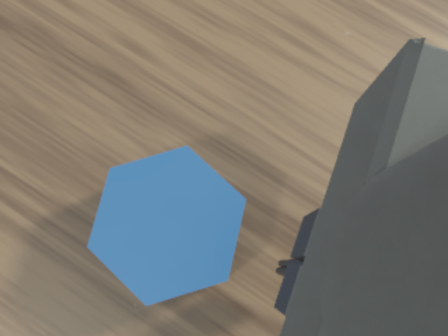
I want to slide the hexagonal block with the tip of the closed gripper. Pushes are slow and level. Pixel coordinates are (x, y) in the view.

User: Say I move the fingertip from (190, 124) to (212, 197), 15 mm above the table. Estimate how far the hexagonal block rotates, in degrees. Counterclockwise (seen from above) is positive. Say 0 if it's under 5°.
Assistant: -21
